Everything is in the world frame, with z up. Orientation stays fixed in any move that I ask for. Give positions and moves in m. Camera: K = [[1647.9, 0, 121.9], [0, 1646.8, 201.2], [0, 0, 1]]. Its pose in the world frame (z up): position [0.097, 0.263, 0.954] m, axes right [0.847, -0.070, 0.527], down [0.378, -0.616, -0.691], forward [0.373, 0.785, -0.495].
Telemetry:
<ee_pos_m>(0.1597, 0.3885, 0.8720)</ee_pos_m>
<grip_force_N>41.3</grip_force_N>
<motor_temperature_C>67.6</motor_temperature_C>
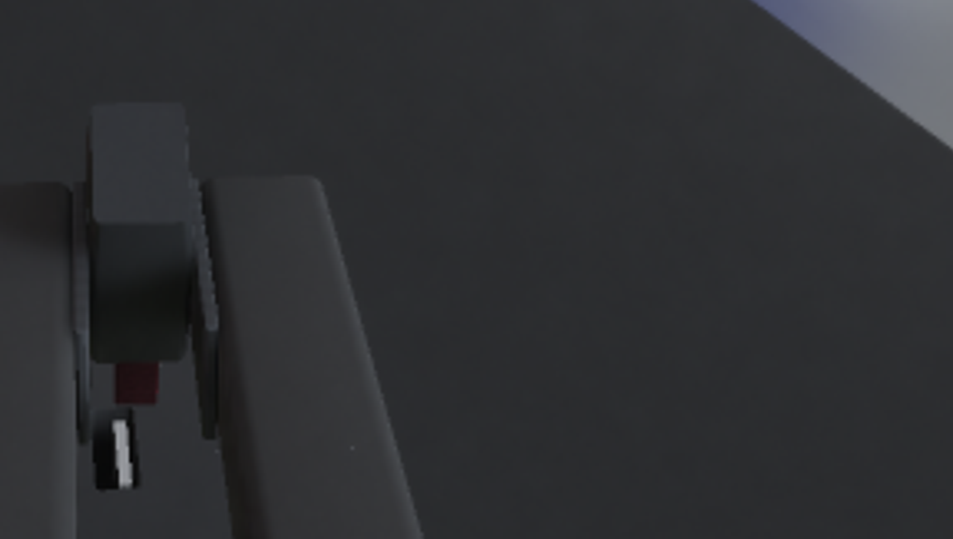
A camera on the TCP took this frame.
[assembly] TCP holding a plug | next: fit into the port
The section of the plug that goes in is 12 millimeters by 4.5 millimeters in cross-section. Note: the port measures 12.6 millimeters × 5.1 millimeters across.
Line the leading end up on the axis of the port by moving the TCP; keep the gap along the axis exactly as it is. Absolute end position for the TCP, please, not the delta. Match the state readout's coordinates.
(0.1578, 0.3886, 0.8708)
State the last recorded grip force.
41.3 N
